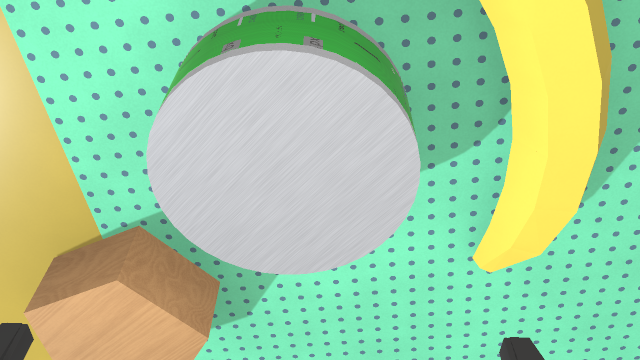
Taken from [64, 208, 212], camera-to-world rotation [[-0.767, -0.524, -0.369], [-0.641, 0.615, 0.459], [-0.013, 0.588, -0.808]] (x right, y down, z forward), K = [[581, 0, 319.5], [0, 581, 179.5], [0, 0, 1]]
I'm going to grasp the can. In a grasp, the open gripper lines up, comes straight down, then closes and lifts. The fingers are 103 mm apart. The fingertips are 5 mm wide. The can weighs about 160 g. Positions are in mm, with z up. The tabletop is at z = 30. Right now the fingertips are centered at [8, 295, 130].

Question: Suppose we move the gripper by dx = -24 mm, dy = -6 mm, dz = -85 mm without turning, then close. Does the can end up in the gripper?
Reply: No.

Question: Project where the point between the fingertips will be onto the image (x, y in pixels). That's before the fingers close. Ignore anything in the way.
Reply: [354, 160]

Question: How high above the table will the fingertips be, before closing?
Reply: 14 mm

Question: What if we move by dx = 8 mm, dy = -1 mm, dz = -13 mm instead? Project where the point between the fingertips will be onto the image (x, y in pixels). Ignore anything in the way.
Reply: [249, 274]

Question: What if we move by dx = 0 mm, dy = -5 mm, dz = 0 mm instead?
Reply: [280, 326]
